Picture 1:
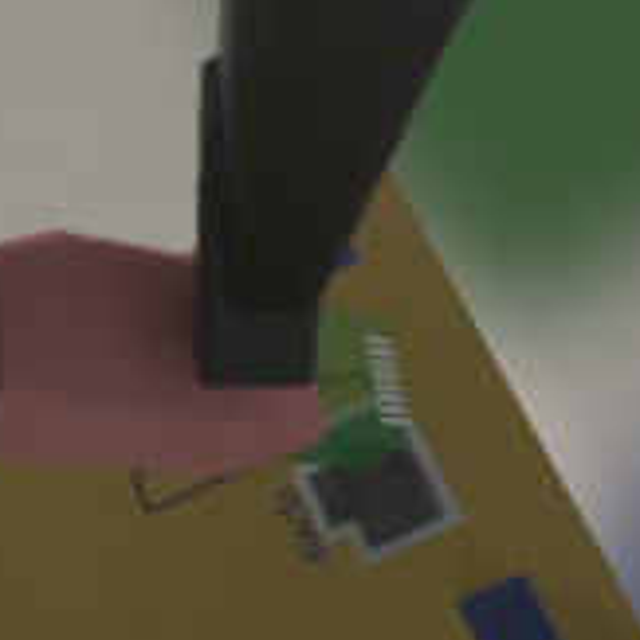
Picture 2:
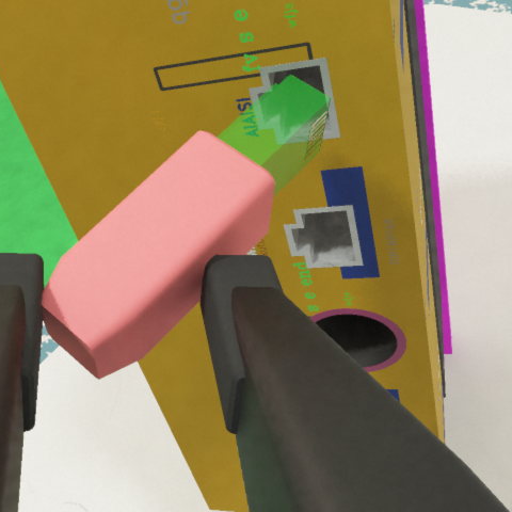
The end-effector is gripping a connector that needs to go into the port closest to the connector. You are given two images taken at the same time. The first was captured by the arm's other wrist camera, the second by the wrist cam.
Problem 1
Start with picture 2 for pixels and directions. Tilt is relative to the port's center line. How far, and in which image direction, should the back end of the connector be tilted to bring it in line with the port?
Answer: 33° to the right

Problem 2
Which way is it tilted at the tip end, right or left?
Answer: right

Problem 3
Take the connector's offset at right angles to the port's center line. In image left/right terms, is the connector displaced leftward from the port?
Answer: No

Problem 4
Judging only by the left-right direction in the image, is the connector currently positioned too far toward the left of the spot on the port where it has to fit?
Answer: No

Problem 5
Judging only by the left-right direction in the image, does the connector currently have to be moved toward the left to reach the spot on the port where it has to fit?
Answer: Yes

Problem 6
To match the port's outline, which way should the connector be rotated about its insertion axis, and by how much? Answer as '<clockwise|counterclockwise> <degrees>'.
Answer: counterclockwise 20

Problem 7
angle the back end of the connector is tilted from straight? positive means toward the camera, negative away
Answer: -12°

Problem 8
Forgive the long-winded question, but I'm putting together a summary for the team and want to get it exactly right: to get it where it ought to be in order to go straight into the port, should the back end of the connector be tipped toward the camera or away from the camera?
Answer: Toward

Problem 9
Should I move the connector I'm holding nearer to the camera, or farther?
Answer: I should move it farther.
